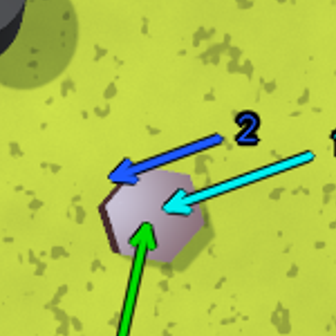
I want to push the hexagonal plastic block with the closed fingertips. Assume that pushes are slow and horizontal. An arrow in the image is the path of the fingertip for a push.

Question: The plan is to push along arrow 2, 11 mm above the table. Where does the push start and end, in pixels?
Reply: From (218, 138) to (114, 177)

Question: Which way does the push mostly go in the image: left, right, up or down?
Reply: left

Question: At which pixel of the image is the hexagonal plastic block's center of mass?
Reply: (149, 215)

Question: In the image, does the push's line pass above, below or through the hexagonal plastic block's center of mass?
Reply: Above it

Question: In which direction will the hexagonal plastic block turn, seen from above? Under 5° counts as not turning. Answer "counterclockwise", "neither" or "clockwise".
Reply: counterclockwise
